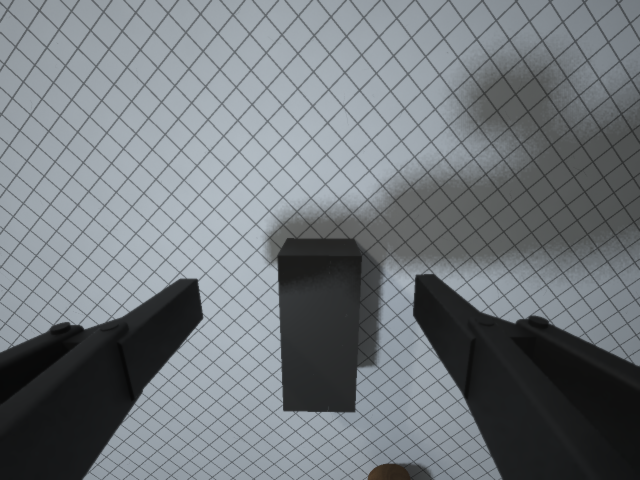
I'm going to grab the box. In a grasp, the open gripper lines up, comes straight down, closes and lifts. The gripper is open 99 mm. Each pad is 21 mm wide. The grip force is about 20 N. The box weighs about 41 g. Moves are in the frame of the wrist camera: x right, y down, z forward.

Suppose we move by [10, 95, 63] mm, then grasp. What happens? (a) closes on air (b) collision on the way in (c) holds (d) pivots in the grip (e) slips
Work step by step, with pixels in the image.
Open fingertips: [255, 414] and [396, 413]
Their height above the table: 19 mm
Way in: clear.
Between the pads: nothing. They close 10 mm to the side of it.
Answer: a

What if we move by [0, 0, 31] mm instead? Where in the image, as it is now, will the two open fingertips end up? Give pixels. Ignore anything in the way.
[224, 287] and [394, 284]

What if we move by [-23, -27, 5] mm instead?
[157, 241] and [361, 236]

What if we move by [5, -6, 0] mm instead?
[210, 285] and [424, 282]

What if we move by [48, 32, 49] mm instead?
[308, 331] and [461, 329]

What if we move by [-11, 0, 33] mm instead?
[207, 286] and [375, 283]

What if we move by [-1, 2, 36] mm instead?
[225, 288] and [390, 285]

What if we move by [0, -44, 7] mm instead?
[206, 206] and [408, 201]

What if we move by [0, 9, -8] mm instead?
[192, 324] and [421, 321]
